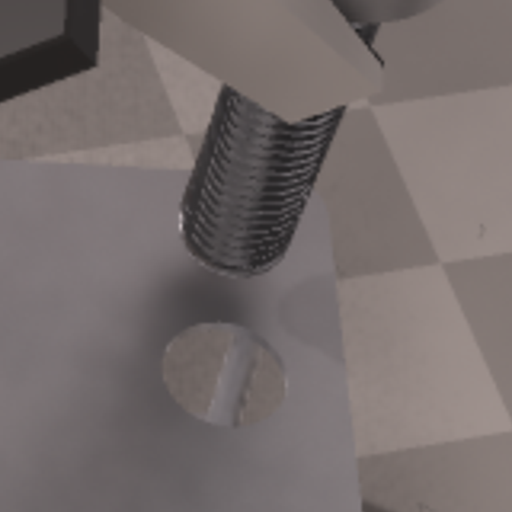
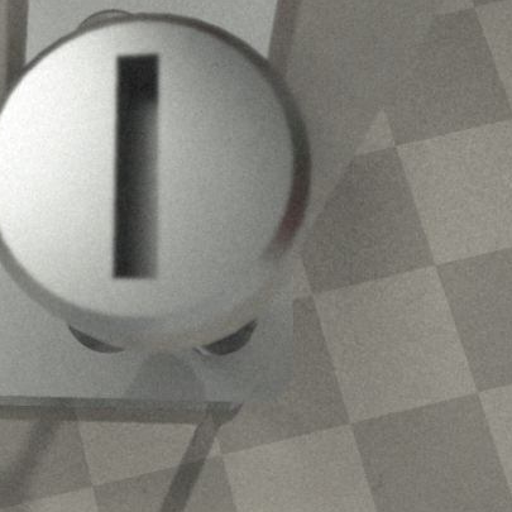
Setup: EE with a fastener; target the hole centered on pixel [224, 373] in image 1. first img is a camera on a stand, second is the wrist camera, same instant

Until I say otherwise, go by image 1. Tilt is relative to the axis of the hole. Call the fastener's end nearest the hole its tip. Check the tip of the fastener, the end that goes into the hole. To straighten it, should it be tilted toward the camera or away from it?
Toward the camera
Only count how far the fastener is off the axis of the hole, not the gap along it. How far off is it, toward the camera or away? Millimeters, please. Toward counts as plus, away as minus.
-19 mm
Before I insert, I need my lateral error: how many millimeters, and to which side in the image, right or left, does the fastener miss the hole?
4 mm, left
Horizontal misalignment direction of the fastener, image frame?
left
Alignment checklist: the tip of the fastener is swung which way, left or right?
left
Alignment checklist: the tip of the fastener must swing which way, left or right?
right
